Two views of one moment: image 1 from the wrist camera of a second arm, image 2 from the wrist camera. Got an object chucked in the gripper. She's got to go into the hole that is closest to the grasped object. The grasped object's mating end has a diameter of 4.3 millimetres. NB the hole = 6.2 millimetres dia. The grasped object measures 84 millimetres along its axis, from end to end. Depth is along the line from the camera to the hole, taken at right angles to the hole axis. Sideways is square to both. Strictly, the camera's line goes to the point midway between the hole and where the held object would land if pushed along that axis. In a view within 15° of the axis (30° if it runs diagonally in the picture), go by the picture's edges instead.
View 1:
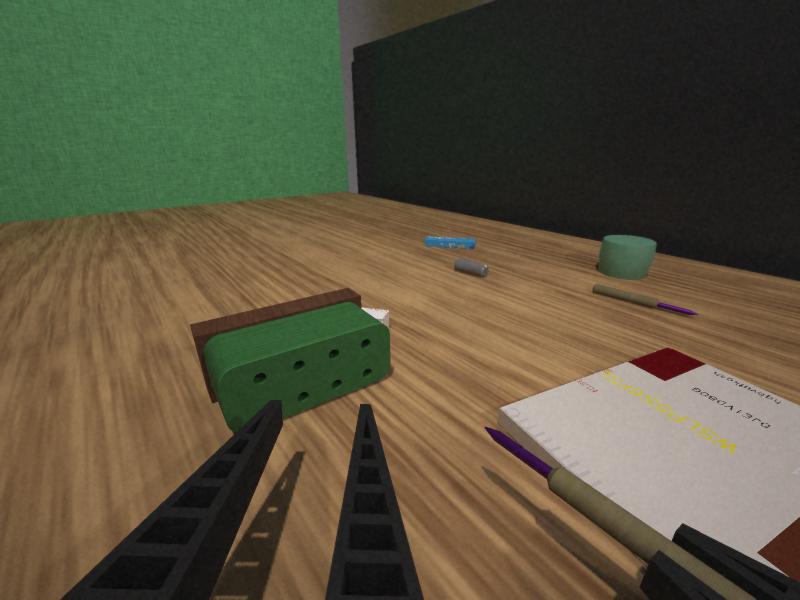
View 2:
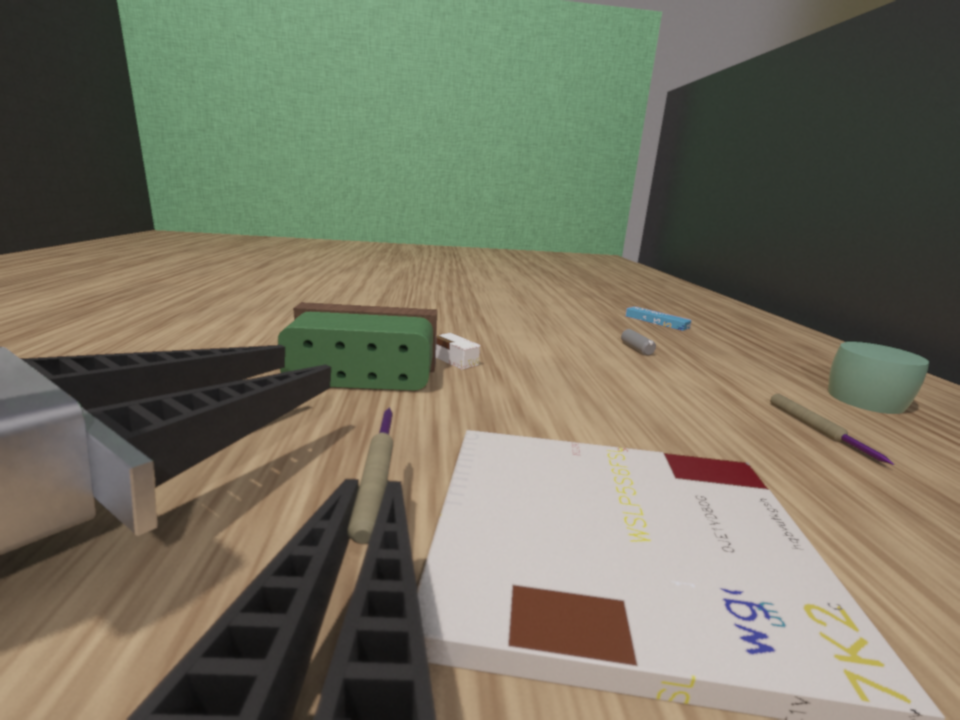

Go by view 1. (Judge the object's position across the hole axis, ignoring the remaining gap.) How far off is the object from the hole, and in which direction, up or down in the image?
4.4 mm up

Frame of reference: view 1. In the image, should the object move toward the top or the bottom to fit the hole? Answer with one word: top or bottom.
bottom

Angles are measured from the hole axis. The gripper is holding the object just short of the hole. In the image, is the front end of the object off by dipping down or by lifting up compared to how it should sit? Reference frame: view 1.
down

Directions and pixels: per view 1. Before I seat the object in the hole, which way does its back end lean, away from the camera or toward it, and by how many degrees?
Away from the camera, by 2 degrees.

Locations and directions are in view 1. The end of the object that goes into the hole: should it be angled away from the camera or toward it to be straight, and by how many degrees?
Away from the camera, 2°
